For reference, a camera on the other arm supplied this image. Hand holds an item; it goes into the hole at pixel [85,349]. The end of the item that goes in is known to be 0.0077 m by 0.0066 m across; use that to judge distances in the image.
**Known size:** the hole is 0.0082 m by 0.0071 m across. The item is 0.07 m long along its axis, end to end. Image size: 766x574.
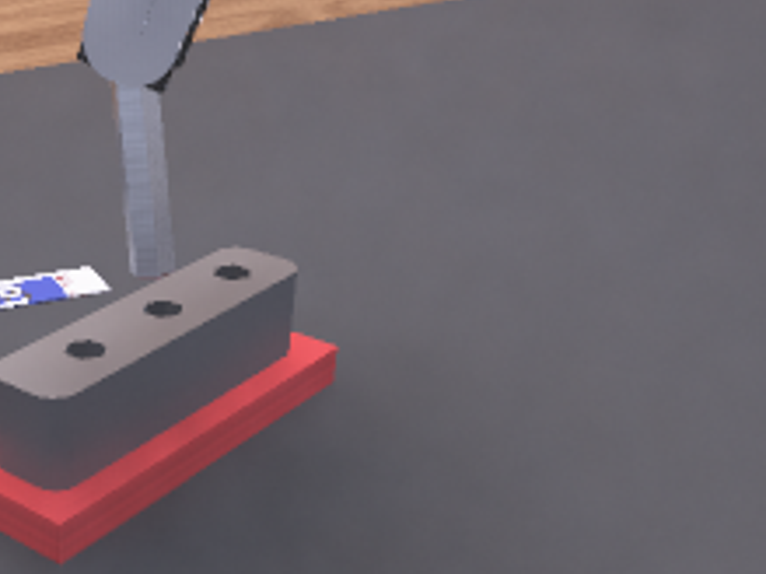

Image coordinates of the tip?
(153, 273)
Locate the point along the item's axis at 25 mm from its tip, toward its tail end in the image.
(138, 123)
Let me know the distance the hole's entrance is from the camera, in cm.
21.7 cm
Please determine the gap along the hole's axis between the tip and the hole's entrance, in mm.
17.7 mm
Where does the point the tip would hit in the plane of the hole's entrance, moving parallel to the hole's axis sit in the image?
(150, 366)
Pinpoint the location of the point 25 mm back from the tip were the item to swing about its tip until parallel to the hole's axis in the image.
(157, 126)
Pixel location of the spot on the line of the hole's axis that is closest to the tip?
(85, 259)
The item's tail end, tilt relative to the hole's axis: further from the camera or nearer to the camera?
further
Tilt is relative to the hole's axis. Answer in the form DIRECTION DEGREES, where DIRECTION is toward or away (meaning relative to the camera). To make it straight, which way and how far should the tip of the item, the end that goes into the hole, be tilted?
away 8
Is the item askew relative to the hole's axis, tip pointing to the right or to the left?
right
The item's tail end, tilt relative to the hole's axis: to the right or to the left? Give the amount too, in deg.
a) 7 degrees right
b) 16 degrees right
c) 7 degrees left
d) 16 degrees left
c
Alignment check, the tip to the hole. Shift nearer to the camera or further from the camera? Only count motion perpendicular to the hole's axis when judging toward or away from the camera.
further
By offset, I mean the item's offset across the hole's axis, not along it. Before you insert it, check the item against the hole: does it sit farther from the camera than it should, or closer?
Closer
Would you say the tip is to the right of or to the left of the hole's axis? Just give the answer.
right
